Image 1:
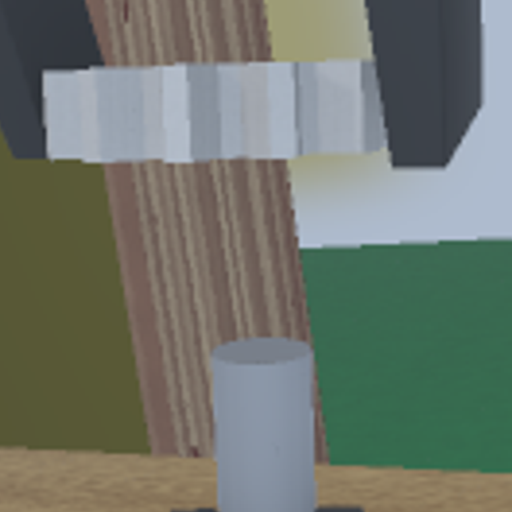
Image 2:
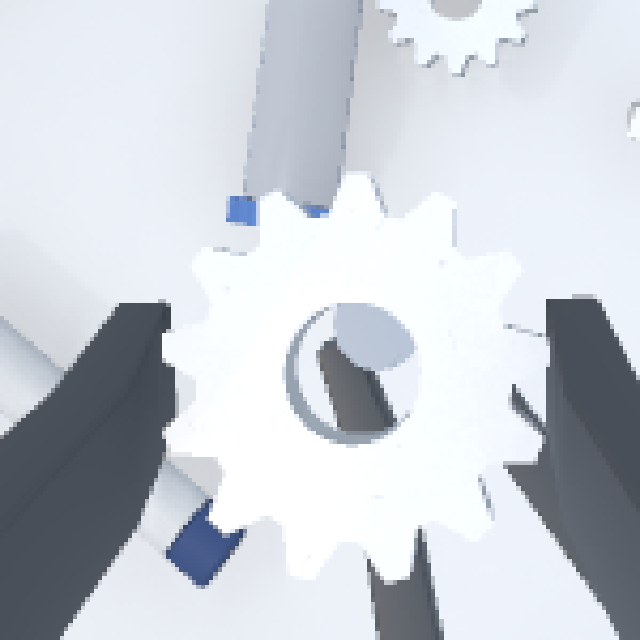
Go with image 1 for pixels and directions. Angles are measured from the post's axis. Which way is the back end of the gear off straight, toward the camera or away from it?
Away from the camera, by 2.4°.

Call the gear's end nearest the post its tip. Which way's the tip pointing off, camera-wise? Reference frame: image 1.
Toward the camera.

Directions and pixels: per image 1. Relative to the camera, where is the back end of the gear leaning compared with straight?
Away from the camera

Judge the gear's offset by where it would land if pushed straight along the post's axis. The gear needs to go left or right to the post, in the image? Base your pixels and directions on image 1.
Right

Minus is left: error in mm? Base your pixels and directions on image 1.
-2.1 mm

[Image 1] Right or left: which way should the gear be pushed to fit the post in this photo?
It should be pushed to the right.

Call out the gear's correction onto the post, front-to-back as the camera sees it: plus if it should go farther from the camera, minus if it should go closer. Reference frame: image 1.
+2.4 mm

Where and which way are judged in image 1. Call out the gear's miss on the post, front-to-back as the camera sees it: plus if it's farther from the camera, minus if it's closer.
-2.4 mm
